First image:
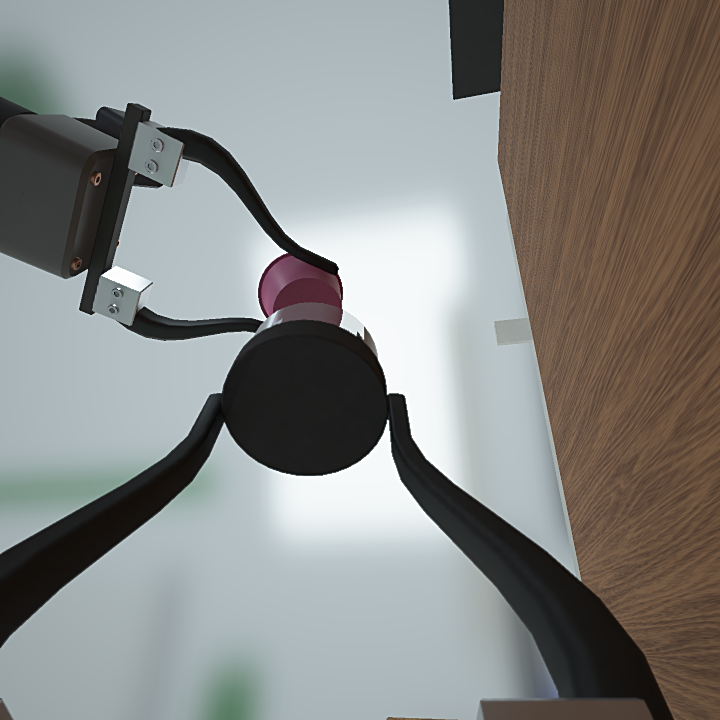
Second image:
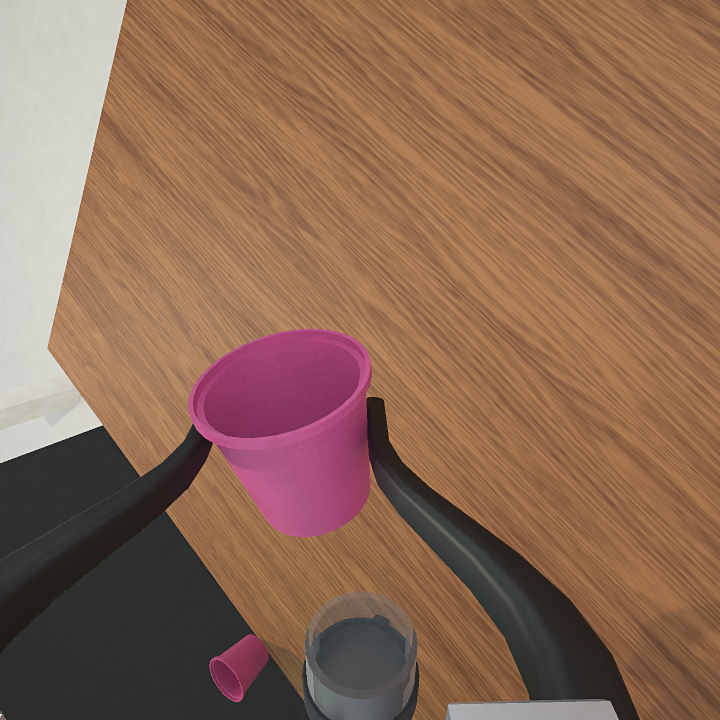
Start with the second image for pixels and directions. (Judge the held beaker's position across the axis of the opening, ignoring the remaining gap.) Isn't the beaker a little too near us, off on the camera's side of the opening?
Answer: Yes

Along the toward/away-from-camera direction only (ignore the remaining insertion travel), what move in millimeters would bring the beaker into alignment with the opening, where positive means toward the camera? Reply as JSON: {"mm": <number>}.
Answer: {"mm": -3}

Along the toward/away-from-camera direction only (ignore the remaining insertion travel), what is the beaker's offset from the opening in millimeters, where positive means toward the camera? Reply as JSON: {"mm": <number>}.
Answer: {"mm": 3}

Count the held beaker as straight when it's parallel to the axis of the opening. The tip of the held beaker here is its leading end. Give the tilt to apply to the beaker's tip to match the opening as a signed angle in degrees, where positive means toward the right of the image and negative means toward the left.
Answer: -11°

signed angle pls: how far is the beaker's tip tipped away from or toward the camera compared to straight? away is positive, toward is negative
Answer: +7°

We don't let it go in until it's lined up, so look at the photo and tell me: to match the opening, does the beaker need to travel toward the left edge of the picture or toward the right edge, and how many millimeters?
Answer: Toward the right edge, 12 mm
